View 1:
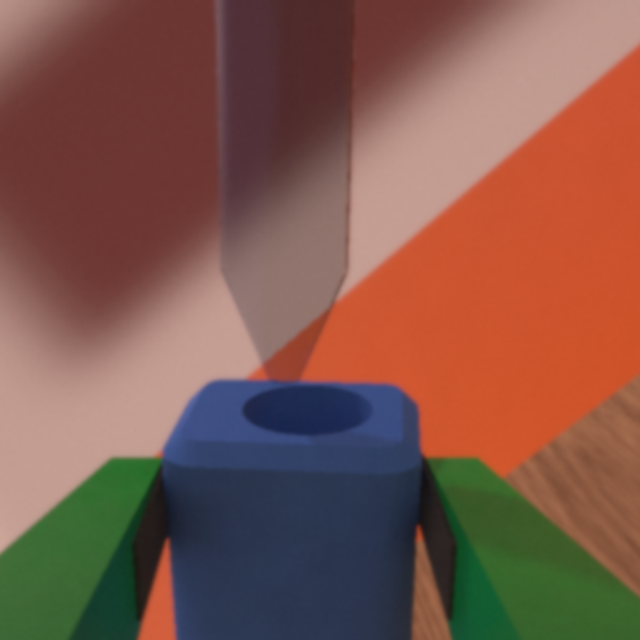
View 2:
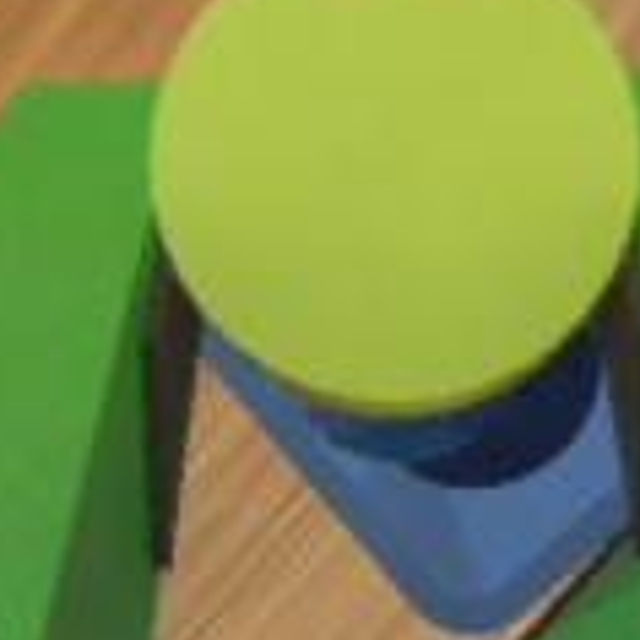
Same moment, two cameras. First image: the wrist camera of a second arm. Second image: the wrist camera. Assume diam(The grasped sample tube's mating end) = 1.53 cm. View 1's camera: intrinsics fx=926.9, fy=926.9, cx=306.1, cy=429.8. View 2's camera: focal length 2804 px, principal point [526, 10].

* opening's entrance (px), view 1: [307, 408]
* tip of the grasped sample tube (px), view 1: [284, 379]
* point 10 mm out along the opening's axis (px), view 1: [307, 335]
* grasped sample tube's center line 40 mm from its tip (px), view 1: [286, 31]
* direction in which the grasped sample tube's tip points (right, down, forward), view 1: [-0.01, 0.94, 0.34]
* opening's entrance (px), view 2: [471, 355]
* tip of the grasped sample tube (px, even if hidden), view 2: [400, 354]
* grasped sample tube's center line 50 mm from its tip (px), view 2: [398, 243]
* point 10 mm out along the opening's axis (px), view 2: [465, 345]
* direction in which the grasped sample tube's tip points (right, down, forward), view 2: [-0.04, 0.22, 0.97]
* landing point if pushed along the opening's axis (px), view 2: [405, 359]
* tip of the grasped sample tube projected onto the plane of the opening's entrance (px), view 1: [284, 418]

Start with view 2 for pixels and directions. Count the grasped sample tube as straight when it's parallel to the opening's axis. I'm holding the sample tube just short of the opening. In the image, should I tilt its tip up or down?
Up

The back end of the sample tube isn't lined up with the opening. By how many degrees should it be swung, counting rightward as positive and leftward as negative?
-4°
